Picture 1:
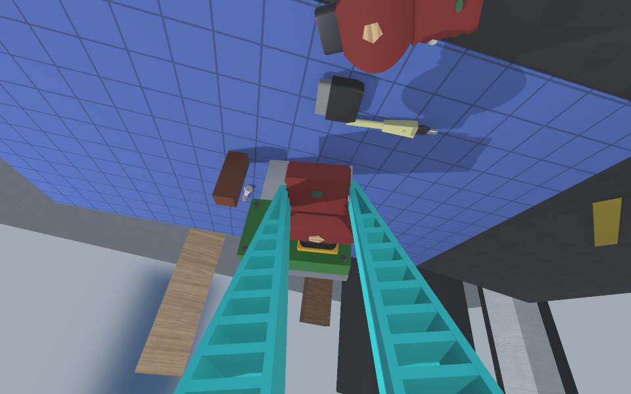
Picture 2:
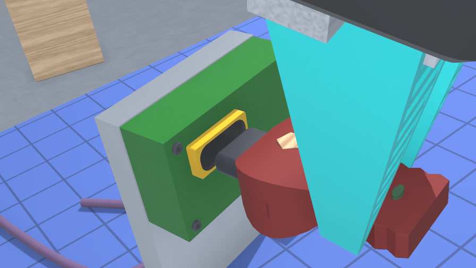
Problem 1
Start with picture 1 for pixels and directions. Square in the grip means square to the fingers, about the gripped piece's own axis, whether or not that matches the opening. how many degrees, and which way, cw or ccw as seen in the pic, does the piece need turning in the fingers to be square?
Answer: 9° ccw
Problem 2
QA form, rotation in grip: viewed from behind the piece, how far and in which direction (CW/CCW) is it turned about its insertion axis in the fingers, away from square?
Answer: 9° CW
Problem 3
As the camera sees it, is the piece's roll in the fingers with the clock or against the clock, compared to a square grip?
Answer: with the clock
